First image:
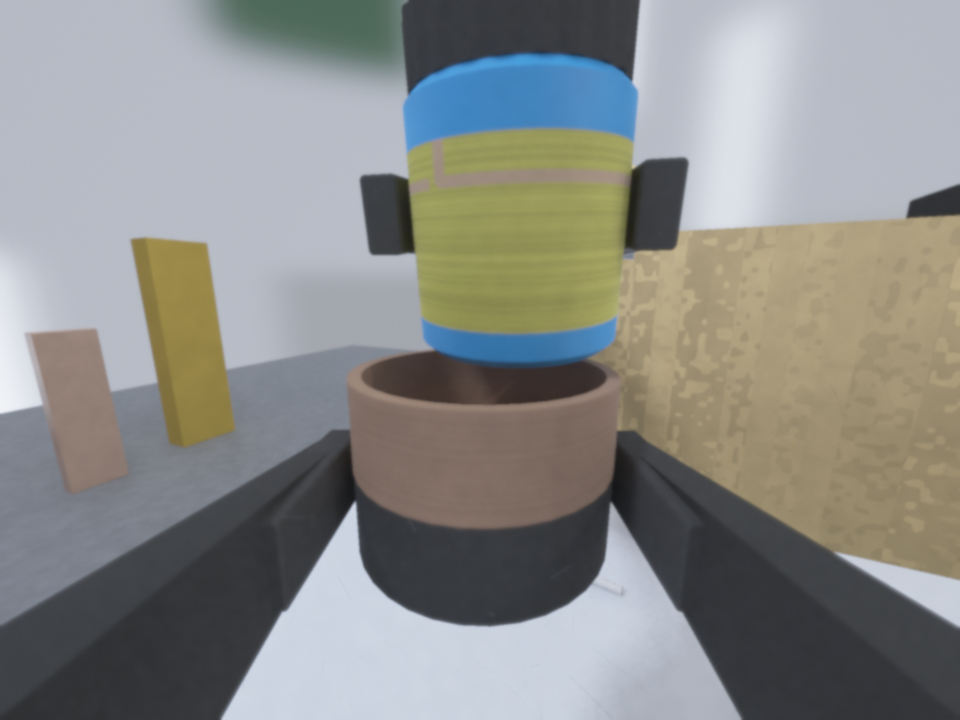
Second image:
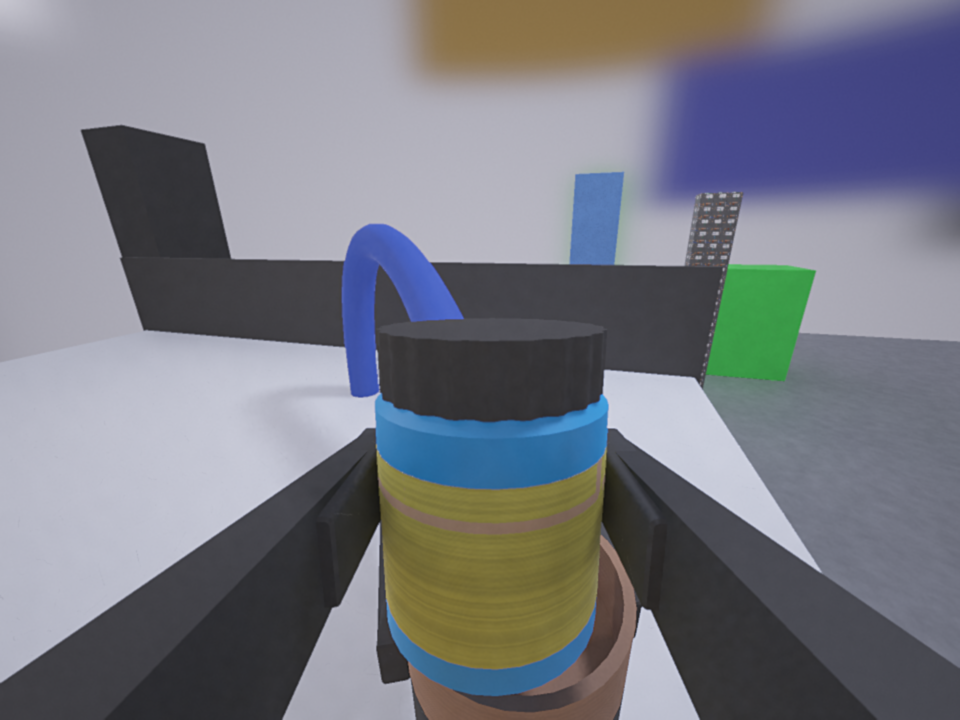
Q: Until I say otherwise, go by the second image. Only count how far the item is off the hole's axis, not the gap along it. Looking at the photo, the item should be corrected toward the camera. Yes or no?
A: No
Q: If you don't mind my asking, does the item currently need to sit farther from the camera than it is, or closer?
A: farther
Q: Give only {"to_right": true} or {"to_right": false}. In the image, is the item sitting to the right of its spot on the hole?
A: {"to_right": false}
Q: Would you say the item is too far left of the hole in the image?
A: Yes
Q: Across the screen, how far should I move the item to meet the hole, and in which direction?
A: 6.1 mm to the right
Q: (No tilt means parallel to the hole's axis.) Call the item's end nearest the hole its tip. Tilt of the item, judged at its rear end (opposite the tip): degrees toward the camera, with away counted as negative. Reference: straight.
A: -9°
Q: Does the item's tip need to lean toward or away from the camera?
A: It needs to lean away from the camera.
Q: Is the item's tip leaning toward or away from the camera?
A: It's leaning toward the camera.
